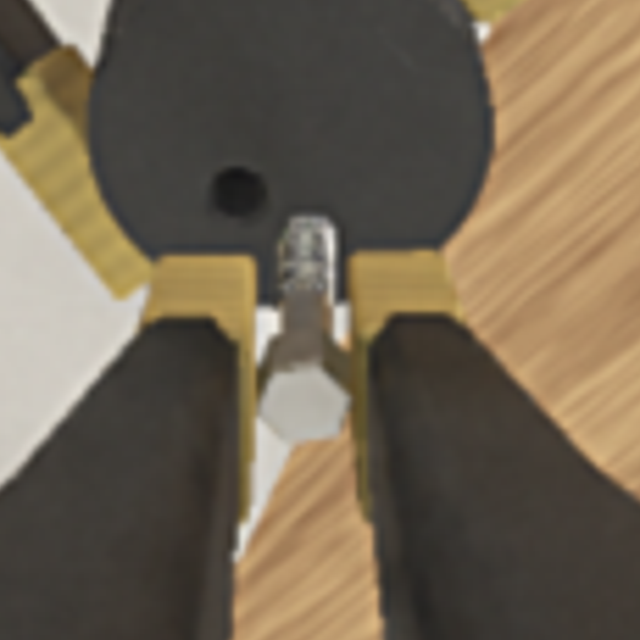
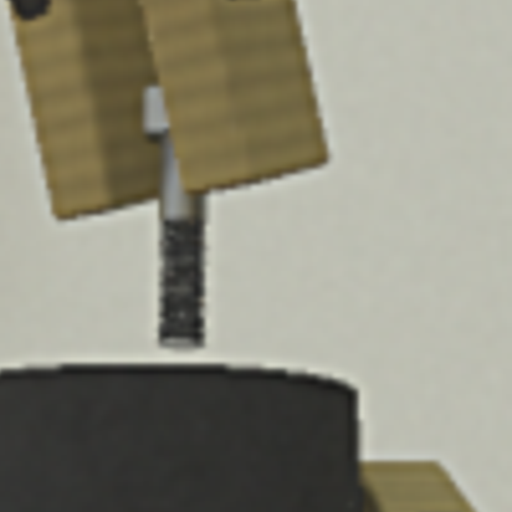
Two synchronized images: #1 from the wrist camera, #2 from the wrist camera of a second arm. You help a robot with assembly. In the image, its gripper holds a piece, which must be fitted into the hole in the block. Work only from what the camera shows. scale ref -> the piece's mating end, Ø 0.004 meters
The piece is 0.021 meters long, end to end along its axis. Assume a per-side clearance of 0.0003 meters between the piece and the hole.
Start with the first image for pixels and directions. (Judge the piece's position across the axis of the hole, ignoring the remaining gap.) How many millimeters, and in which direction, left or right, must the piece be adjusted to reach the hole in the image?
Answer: 6 mm, left
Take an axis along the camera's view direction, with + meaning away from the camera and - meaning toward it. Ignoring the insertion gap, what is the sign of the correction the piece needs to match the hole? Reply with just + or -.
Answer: -
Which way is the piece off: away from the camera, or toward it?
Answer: away
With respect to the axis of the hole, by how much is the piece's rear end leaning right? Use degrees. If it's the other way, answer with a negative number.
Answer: -2
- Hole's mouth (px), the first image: (237, 195)
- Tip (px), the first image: (308, 236)
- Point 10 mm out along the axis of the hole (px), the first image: (234, 266)
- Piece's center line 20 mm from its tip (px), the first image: (304, 397)
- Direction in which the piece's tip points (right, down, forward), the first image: [0.02, -0.35, 0.94]
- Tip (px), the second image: (181, 346)
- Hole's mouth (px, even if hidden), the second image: (230, 395)
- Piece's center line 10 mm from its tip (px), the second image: (183, 221)
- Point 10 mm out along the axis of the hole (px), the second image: (228, 263)
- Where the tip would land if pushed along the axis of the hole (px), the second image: (182, 402)
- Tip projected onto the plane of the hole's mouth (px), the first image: (307, 206)
